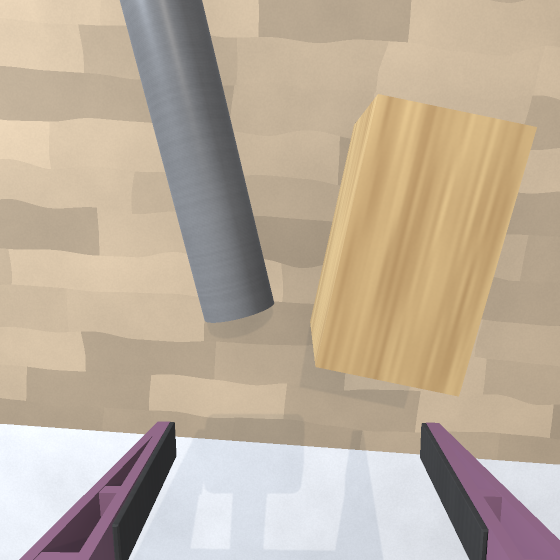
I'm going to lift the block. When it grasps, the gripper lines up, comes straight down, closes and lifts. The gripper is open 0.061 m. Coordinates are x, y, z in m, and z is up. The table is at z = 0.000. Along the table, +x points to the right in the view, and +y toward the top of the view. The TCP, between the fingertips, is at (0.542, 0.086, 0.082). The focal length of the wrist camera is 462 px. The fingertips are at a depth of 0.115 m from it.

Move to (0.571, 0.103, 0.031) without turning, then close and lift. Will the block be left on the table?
No.
